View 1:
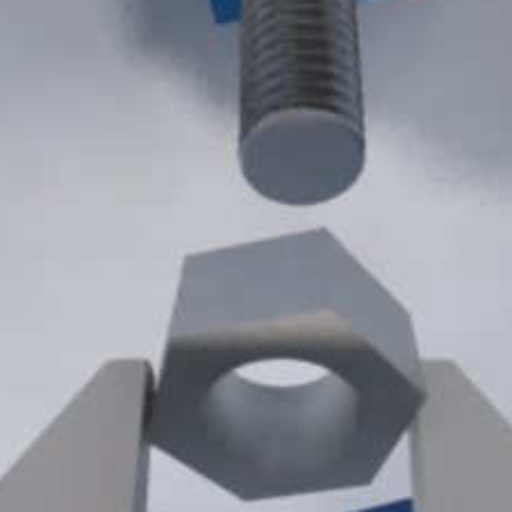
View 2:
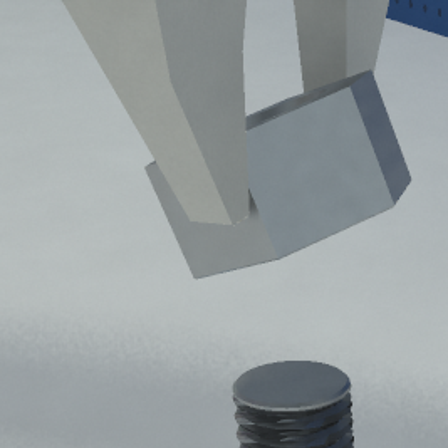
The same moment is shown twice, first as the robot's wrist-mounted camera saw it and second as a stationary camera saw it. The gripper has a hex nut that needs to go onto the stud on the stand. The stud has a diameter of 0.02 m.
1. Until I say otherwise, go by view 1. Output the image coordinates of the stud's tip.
(302, 165)
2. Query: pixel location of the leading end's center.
(281, 335)
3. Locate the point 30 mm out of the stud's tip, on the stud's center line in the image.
(306, 338)
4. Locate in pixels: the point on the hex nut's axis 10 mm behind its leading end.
(281, 382)
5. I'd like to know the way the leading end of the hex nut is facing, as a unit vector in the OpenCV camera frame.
[0.00, -0.73, 0.68]
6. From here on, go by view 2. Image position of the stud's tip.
(291, 381)
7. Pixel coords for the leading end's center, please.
(305, 229)
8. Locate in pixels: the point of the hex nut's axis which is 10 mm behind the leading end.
(279, 164)
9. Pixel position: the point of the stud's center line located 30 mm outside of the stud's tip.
(277, 195)
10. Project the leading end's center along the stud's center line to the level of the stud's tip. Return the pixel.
(316, 393)
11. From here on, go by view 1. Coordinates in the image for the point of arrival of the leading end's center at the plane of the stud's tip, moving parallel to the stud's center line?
(280, 192)
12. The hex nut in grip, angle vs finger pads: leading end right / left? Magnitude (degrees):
0°
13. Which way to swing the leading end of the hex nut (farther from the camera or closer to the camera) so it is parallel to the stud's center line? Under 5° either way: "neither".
Closer
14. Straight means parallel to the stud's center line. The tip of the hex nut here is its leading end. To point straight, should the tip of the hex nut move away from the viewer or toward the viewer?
toward
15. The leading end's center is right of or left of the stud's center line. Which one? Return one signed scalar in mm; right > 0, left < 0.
-3
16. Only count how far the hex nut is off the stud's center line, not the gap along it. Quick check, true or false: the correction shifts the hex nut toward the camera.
True
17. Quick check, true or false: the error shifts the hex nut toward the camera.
False
